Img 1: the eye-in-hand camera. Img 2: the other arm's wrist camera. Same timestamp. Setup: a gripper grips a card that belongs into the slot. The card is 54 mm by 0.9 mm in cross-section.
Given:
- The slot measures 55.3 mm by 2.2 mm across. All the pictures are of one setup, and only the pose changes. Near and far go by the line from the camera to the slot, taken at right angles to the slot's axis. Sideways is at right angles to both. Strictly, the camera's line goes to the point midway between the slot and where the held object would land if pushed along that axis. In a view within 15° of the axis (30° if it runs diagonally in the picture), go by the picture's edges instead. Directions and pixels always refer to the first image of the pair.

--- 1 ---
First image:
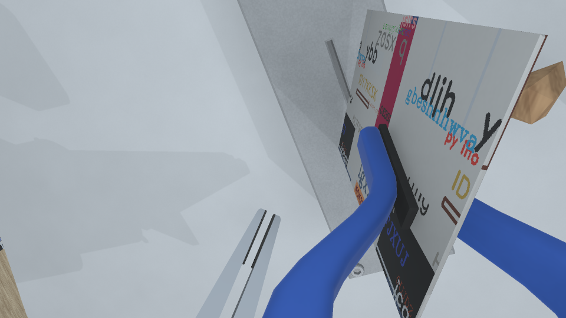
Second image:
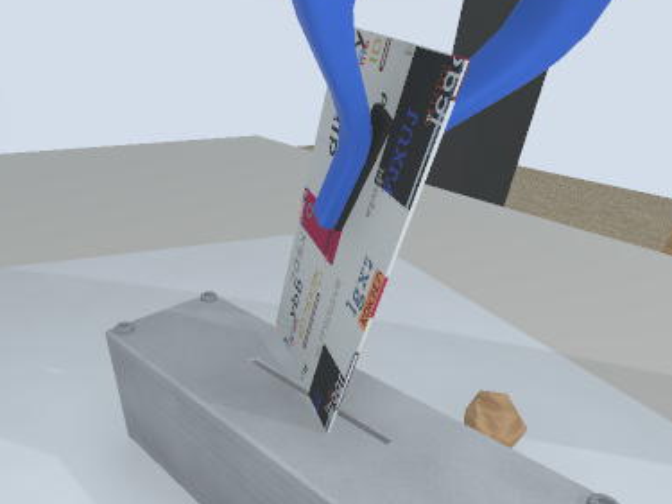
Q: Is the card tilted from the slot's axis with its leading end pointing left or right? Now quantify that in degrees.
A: 6.7° left
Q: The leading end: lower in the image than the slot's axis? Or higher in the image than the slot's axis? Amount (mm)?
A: 9.3 mm higher
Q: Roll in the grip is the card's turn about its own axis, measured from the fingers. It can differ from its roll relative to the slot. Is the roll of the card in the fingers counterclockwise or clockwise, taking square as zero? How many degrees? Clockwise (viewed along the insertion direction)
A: 6.5° clockwise
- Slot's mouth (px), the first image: (351,107)

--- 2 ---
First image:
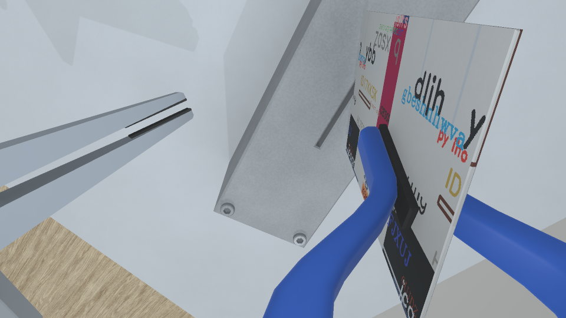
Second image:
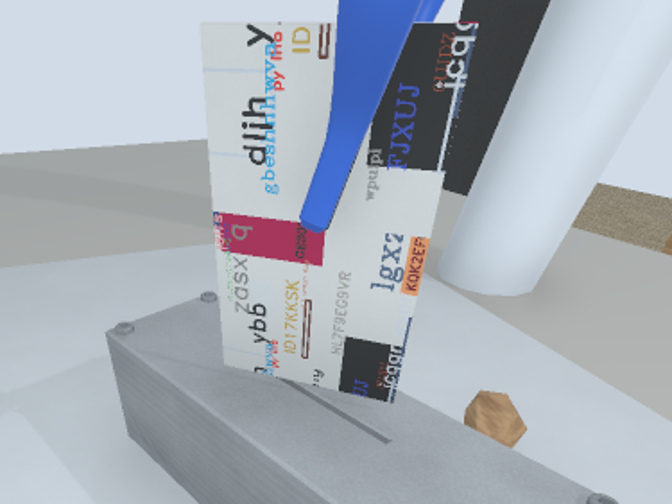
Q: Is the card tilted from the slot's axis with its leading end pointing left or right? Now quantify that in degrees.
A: 1.4° right
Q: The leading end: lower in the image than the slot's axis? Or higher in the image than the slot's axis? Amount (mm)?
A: 3.1 mm higher
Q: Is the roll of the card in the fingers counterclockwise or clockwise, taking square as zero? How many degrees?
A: 2.3° clockwise
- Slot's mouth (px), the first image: (352,91)

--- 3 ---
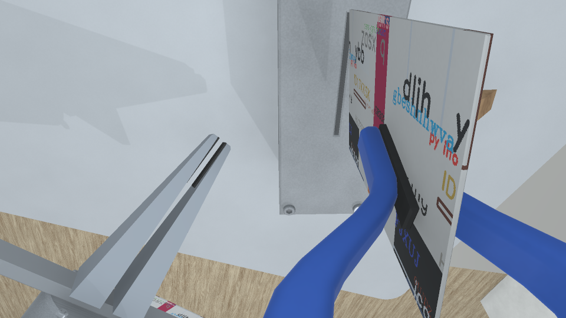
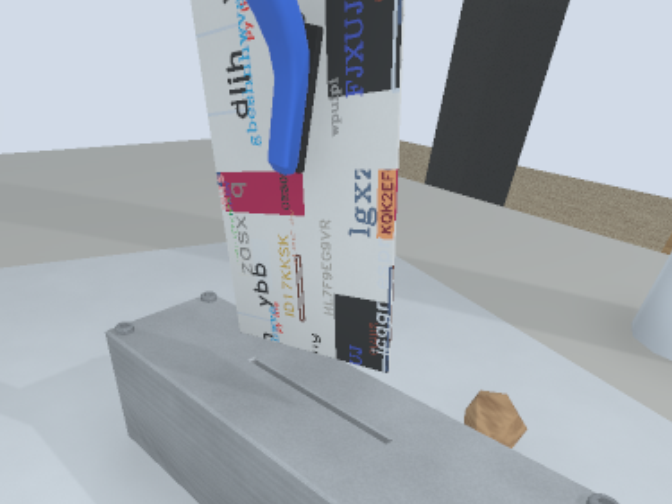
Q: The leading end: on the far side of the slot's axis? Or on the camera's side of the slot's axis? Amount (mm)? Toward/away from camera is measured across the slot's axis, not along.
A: 3.7 mm to the camera's side
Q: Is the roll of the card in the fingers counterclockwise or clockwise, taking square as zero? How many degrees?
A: 5.1° counterclockwise
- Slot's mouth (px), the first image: (342,81)

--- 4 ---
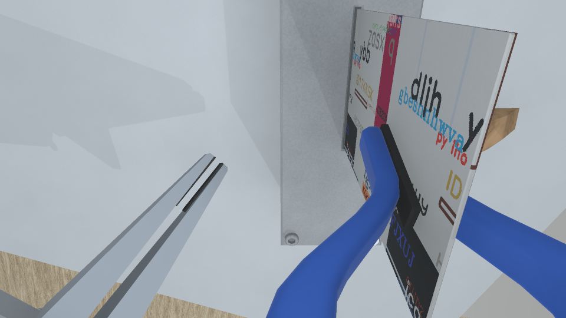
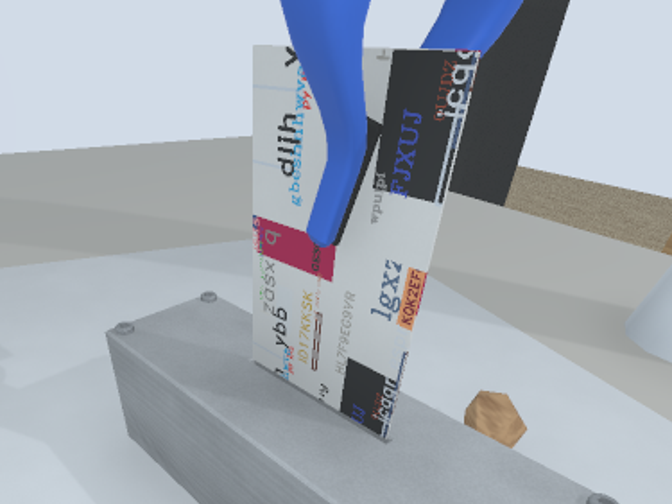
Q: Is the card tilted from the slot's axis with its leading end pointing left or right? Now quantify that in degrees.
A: 0.0°
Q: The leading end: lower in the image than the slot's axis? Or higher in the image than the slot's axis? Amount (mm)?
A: 0.0 mm
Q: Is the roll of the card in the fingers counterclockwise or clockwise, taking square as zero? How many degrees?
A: 0.0°
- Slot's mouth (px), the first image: (351,85)

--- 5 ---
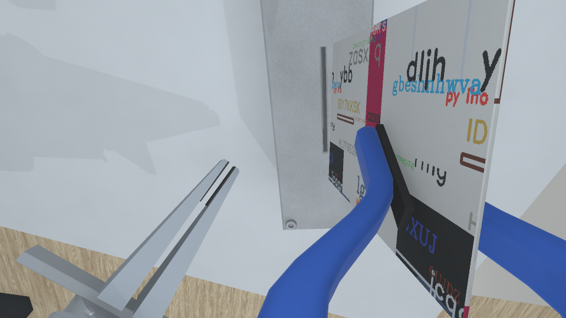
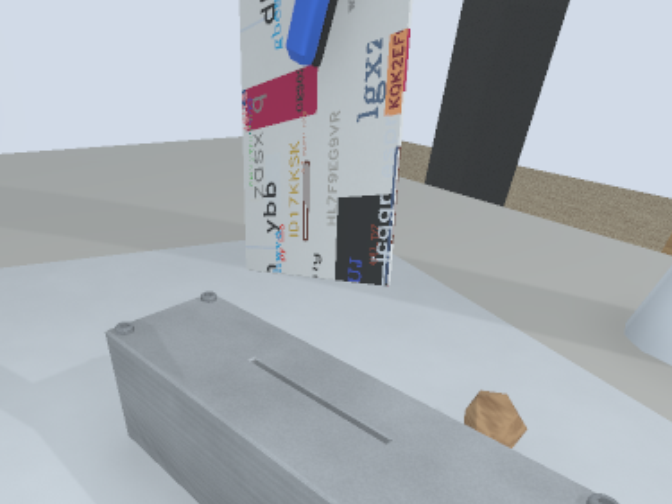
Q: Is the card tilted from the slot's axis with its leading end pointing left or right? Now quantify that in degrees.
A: 13.0° left
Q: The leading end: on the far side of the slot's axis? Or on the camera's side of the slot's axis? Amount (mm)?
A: 6.6 mm to the camera's side
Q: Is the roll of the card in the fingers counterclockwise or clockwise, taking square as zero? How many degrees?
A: 0.1° clockwise
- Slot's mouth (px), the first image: (324,103)
